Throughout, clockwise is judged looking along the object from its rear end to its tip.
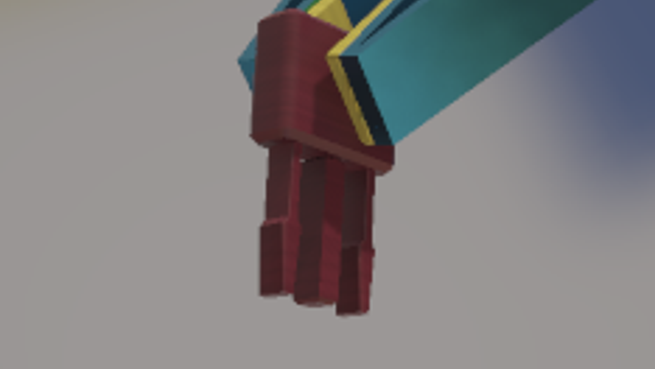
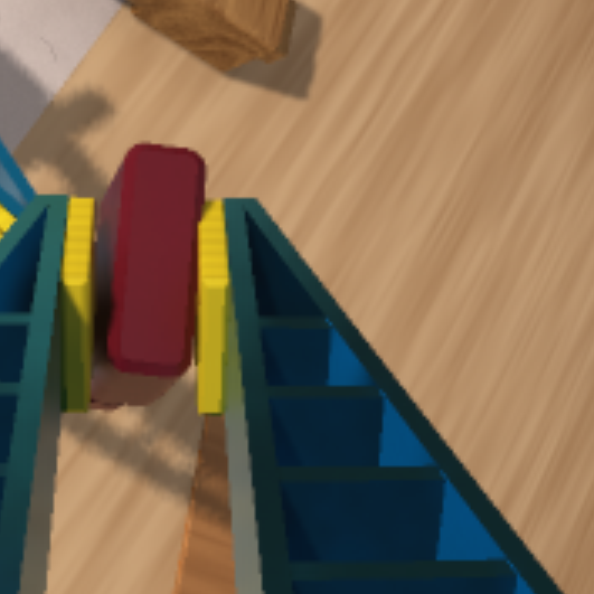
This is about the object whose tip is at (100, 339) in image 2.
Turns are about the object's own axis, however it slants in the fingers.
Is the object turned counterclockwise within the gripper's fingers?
no
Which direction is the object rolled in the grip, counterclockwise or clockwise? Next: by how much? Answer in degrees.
clockwise, 4.0°
